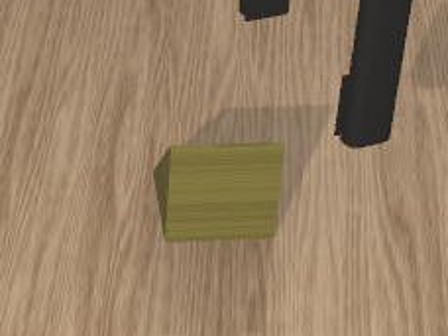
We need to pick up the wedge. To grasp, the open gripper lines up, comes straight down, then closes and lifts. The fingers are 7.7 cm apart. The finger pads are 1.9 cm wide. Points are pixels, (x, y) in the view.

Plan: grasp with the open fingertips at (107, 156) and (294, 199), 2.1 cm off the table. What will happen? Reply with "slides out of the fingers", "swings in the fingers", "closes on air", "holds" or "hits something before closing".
holds
